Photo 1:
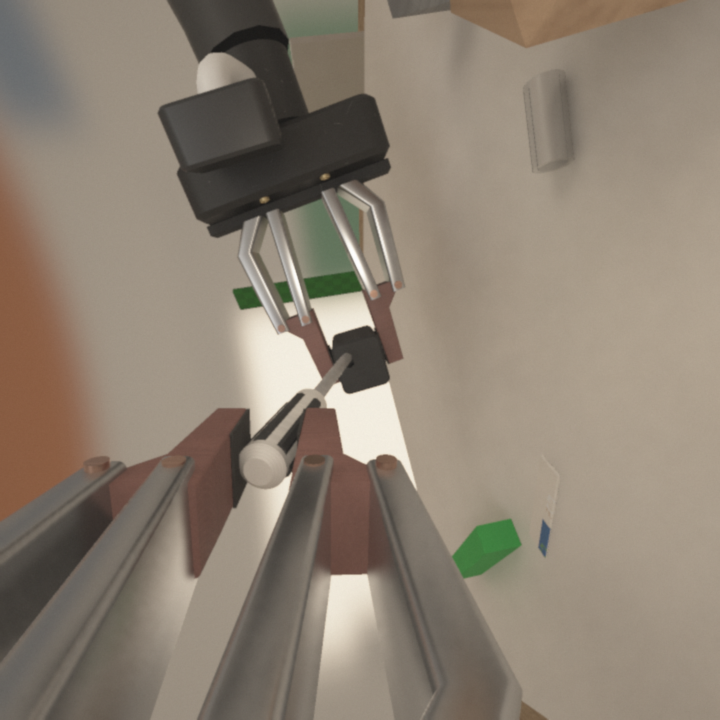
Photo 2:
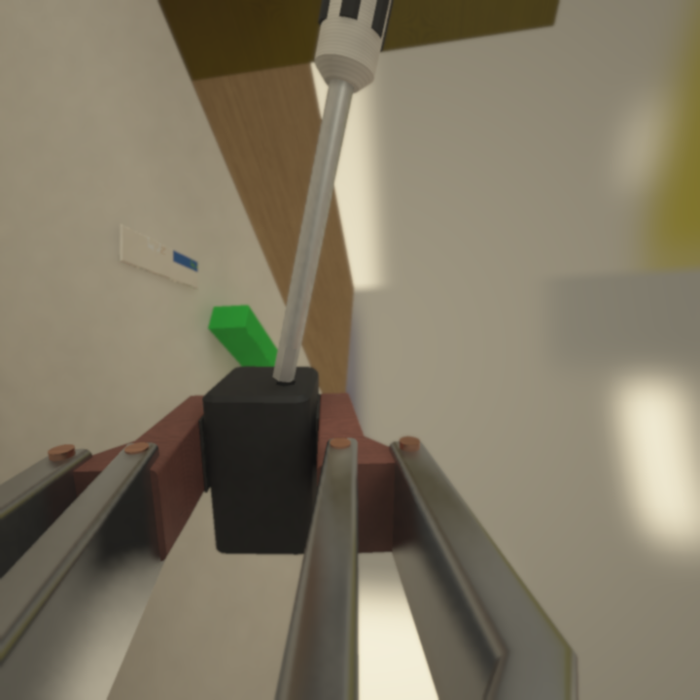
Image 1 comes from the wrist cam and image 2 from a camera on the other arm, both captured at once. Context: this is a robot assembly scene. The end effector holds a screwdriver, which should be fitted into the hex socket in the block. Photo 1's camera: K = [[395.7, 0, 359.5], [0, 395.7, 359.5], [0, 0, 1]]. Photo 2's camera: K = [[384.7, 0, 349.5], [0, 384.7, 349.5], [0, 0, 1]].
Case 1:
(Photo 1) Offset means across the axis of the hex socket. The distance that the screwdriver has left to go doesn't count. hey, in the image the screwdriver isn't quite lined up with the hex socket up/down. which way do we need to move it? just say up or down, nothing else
down

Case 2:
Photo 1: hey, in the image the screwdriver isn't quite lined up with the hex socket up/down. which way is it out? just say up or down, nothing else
up

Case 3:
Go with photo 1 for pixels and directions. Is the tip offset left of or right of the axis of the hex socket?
left

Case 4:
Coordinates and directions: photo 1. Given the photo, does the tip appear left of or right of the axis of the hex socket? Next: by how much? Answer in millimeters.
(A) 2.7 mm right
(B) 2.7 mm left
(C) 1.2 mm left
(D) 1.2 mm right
C

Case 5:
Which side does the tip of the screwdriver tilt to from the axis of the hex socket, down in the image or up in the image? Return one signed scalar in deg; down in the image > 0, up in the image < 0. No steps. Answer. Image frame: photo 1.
-3

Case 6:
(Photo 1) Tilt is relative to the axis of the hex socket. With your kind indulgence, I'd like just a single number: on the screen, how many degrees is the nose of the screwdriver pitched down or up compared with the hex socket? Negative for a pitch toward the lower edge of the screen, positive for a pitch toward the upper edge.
+3°
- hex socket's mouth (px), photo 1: x=349, y=363
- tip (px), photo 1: x=347, y=357
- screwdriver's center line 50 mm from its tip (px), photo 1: x=326, y=384
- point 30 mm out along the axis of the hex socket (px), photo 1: x=350, y=375
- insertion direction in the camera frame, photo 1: [-0.06, -0.20, 0.98]
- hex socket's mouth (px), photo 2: x=285, y=382
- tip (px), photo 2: x=283, y=379
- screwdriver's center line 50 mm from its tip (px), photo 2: x=320, y=193
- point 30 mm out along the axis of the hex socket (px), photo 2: x=281, y=278
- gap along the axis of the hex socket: 2.4 mm
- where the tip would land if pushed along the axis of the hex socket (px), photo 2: x=283, y=387
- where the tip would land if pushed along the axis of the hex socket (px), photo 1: x=347, y=356

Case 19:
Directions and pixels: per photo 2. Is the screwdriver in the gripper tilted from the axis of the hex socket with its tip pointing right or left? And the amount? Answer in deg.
left, 13°

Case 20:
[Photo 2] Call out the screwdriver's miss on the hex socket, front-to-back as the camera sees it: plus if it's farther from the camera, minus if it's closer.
-4.1 mm
